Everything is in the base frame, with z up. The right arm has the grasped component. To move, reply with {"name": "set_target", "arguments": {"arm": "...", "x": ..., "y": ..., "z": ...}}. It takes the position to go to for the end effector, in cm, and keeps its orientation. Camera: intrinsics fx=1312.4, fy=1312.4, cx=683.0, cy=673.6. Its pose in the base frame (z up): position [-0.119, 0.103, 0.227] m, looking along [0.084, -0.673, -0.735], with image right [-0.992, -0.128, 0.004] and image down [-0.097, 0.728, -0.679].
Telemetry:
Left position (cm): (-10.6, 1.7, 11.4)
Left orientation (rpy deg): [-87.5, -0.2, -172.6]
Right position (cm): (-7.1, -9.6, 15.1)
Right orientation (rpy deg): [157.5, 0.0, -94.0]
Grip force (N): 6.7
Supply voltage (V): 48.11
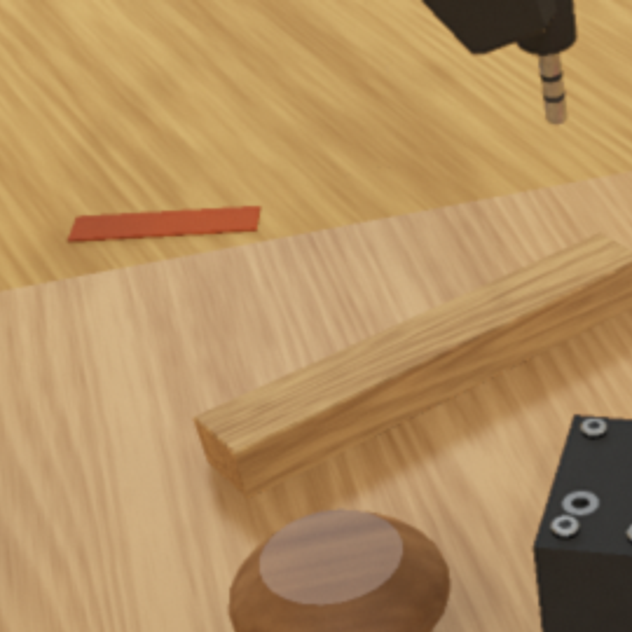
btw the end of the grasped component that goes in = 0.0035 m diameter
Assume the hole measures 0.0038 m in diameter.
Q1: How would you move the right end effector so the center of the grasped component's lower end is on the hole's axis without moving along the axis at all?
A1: {"name": "set_target", "arguments": {"arm": "right", "x": -7.1, "y": -9.4, "z": 15.1}}
